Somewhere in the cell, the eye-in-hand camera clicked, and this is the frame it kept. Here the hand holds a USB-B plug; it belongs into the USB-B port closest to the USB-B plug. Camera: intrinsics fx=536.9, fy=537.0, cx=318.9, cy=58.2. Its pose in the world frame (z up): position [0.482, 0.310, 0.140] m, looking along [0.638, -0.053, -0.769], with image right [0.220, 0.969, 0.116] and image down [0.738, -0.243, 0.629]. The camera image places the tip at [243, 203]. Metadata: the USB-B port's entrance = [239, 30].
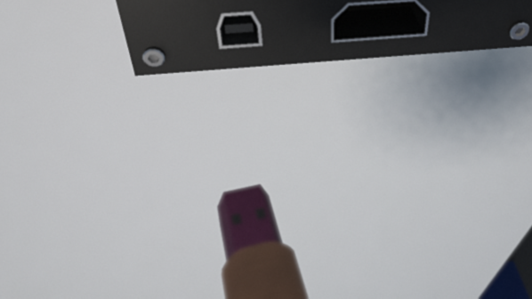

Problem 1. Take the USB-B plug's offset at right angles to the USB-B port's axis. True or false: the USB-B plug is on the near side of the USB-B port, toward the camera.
False
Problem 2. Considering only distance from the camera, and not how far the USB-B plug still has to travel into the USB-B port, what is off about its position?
It is too far from the camera
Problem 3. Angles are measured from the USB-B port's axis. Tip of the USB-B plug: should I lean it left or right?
Right.
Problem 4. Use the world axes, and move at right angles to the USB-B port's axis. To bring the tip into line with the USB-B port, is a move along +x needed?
No
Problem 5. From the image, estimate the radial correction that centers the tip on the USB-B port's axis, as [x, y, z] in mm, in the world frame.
[-1.1, -0.7, -0.1]
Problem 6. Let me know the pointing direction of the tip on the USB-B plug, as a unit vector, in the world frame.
[0.03, -0.19, -0.98]
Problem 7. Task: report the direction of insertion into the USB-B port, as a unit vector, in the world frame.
[0.08, -0.02, -1.00]
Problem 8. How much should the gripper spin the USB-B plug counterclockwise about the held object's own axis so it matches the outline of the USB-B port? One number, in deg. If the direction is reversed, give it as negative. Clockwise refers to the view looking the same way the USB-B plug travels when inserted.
+1
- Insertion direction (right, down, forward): [-0.12, -0.56, 0.82]
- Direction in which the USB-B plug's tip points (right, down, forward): [-0.29, -0.55, 0.78]
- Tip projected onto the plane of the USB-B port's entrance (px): [243, 33]
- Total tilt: 10°
